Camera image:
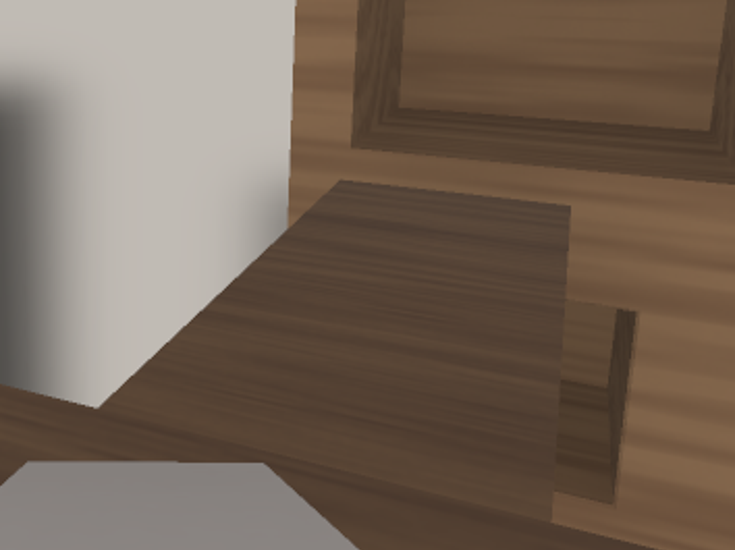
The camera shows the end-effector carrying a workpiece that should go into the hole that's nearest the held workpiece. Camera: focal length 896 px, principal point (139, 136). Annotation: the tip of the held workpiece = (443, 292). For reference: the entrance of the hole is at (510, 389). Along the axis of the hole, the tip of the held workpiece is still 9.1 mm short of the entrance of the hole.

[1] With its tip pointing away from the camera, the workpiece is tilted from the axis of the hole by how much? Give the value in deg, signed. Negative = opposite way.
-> 0

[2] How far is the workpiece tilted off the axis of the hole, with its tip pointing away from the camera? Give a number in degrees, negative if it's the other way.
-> 0

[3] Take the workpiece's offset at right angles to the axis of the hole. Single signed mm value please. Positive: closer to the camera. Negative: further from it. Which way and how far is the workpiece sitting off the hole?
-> 14.1
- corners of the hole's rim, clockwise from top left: (413, 278), (636, 313), (612, 506), (401, 456)
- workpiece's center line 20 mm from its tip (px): (416, 355)
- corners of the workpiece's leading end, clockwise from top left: (349, 186), (560, 210), (540, 403), (340, 363)
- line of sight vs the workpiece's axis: 22°
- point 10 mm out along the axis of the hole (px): (504, 424)
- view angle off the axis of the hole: 26°
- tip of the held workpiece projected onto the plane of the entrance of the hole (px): (452, 269)
